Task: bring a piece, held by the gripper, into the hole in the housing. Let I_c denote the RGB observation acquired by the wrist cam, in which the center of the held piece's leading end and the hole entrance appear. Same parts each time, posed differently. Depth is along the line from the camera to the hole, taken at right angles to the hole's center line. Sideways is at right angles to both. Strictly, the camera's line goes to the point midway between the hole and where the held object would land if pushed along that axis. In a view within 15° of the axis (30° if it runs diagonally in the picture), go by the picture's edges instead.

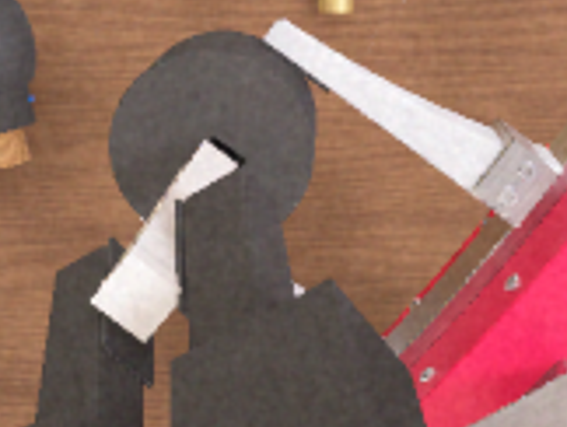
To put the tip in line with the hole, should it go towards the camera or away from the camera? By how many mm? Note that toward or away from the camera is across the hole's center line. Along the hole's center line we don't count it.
0.4 mm away

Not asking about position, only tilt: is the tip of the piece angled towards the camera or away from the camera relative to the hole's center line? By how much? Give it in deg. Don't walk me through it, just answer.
6 degrees away

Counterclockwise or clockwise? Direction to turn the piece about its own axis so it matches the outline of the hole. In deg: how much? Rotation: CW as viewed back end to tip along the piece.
2 degrees counterclockwise
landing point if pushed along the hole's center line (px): [212, 159]

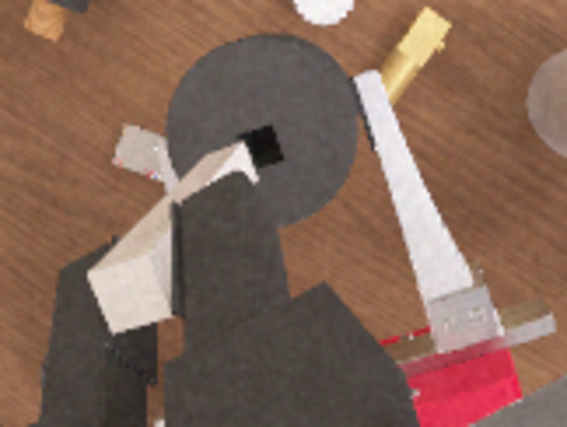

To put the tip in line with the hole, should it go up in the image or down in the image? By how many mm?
0.8 mm up

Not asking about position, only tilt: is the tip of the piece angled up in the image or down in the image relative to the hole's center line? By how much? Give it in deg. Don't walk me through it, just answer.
1 degree up

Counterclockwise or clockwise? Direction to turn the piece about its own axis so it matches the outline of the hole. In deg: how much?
3 degrees clockwise
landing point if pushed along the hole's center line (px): [246, 150]

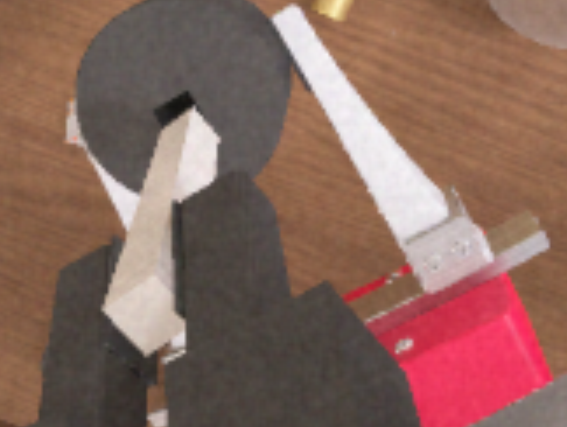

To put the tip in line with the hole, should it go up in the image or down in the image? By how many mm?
3.5 mm up

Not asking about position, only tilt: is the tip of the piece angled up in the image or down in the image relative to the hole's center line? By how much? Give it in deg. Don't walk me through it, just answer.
1 degree up

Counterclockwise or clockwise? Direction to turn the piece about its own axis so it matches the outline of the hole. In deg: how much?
8 degrees clockwise
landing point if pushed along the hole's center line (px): [190, 133]

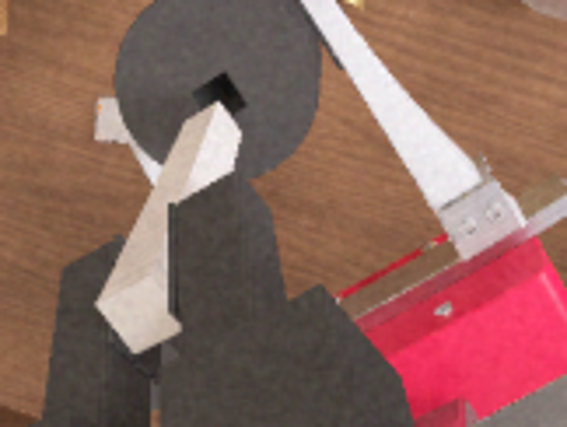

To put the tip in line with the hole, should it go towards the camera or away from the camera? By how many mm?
4.1 mm towards

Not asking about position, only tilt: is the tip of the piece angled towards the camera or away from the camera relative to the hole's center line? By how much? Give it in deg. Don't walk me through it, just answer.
1 degree towards

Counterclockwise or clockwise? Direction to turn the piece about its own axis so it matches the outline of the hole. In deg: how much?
0 degrees
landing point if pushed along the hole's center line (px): [218, 117]

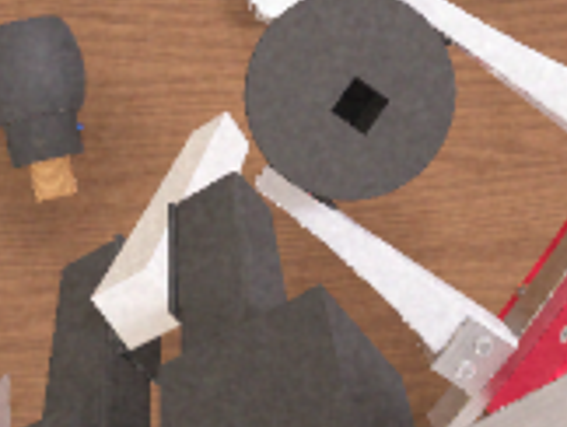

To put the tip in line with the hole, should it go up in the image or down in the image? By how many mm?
7.6 mm up

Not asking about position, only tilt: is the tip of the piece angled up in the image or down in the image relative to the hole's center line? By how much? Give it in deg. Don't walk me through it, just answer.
10 degrees up

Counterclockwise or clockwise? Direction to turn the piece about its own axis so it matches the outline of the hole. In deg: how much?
22 degrees counterclockwise
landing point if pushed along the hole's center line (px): [221, 138]
